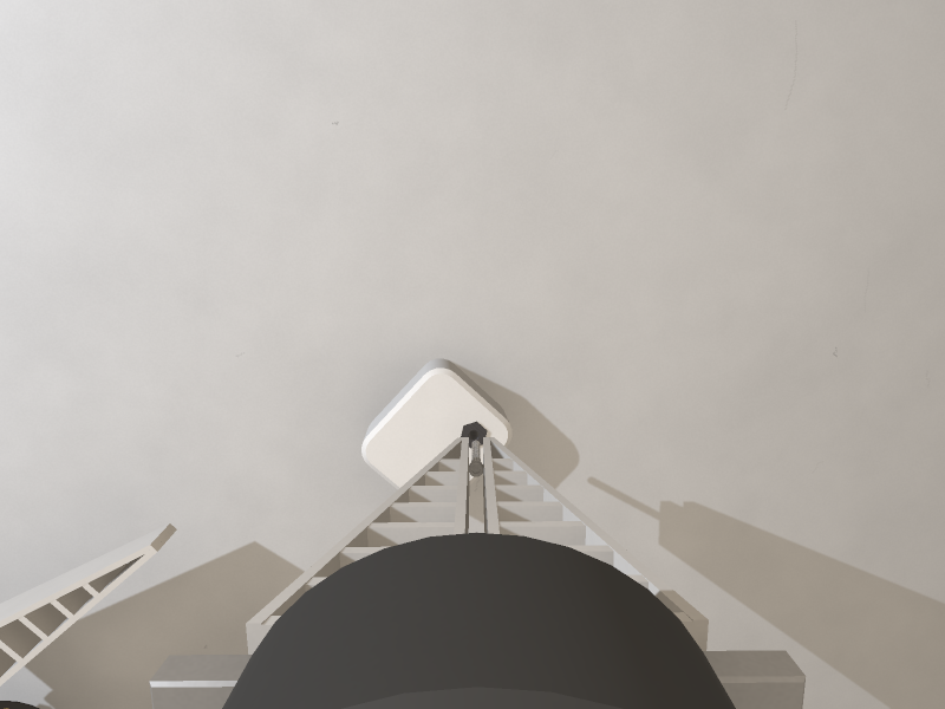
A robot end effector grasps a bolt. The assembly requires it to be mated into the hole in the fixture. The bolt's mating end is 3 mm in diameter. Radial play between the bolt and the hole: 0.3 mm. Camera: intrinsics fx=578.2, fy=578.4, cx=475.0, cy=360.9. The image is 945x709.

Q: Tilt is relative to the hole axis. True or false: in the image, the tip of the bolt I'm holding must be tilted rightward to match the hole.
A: False

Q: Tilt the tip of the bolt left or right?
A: Left

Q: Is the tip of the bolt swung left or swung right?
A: It's swung right.
